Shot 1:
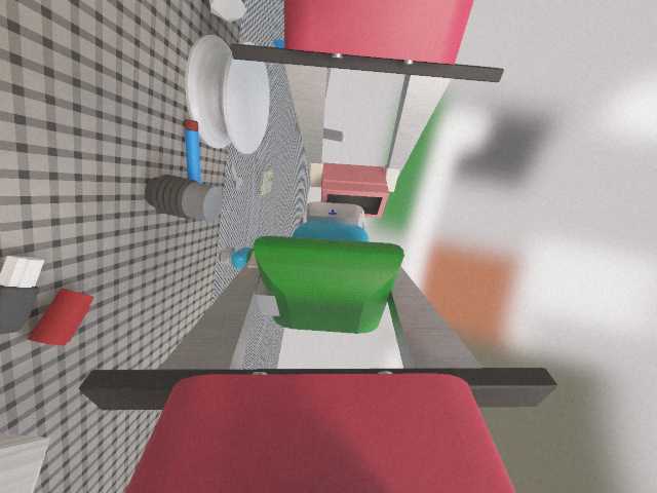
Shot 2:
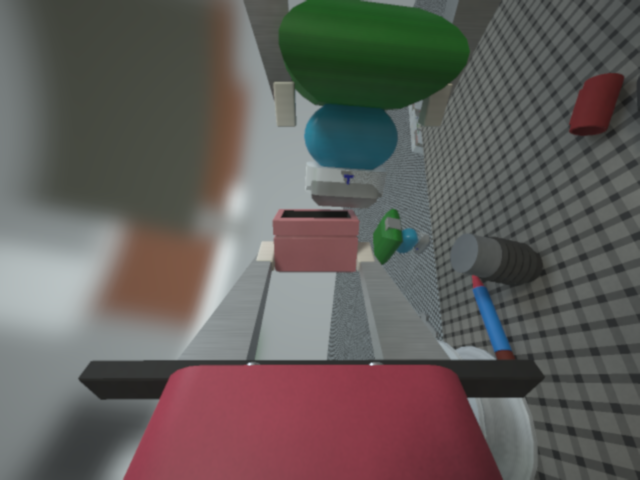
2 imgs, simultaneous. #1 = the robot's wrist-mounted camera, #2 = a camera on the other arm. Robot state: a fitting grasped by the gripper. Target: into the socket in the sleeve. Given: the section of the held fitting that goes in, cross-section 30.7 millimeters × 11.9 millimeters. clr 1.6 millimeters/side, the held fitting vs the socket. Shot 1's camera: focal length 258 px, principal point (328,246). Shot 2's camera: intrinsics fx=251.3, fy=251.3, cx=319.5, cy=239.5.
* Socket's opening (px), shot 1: (353,204)
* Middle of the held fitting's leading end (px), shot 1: (333,208)
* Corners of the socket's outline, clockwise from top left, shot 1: (327,193), (382,197), (377,214), (325,211)
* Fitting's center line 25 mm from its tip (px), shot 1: (331,237)
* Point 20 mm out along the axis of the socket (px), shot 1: (355,228)
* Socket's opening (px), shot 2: (316,214)
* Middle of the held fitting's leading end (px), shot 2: (341,204)
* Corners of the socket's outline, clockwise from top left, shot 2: (284,210), (347,210), (351,218), (280,218)
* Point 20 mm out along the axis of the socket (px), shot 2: (316,173)
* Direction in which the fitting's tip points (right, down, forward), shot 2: [-0.08, 0.90, 0.43]
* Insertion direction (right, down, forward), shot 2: [-0.01, 0.93, 0.36]
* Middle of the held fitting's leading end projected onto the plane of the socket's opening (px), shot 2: (341,214)
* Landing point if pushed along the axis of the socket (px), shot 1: (333,202)
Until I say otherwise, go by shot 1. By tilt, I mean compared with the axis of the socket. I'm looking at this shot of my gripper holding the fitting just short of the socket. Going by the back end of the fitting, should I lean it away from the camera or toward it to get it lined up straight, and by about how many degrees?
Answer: Away from the camera, 5°
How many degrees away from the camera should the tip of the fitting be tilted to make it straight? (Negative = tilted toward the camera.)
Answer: -5°
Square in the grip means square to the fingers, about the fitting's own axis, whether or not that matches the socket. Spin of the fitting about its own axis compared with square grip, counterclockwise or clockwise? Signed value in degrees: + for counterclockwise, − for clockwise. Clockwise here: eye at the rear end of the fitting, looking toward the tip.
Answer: 0
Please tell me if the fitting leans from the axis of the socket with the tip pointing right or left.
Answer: Right
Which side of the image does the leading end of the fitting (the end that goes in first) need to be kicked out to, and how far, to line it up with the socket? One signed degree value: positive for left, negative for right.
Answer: 3°
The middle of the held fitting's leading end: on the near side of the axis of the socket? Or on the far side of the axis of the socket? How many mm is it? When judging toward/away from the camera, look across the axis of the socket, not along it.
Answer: 2.6 mm to the near side
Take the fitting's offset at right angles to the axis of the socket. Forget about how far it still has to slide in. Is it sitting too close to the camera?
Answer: Yes
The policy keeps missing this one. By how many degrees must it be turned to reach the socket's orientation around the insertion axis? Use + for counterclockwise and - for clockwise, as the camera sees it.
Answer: -3°
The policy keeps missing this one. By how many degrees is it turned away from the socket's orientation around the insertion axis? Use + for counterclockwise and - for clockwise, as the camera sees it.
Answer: 3°
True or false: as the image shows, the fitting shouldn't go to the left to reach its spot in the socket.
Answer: True
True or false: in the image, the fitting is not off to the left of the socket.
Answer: False
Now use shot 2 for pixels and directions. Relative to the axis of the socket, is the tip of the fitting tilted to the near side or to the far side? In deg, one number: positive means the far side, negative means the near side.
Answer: 5
